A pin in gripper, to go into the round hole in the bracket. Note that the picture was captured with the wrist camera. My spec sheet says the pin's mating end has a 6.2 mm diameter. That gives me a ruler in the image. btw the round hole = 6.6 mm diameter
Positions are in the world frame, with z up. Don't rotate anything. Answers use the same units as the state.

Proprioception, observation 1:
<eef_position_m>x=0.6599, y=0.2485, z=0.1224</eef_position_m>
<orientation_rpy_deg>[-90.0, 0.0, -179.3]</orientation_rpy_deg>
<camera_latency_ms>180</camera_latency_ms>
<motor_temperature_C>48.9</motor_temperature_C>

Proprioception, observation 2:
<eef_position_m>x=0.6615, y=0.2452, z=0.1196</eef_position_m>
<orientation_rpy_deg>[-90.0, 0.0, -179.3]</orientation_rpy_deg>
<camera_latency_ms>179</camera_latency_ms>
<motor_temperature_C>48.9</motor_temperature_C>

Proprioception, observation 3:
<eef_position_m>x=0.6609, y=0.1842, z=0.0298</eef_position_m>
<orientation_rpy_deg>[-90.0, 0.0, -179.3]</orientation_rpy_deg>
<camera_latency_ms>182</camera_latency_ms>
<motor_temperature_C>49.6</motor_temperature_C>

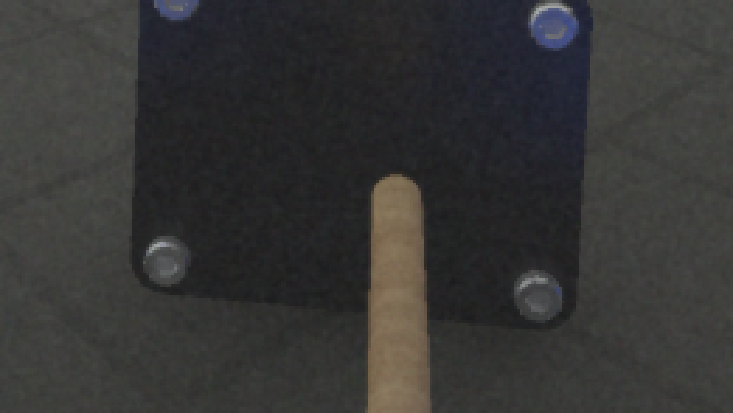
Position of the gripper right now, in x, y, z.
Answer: x=0.6609, y=0.1842, z=0.0298
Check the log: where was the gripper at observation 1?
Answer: x=0.6599, y=0.2485, z=0.1224
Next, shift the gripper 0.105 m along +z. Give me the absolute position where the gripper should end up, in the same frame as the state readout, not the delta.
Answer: x=0.6609, y=0.1842, z=0.1348
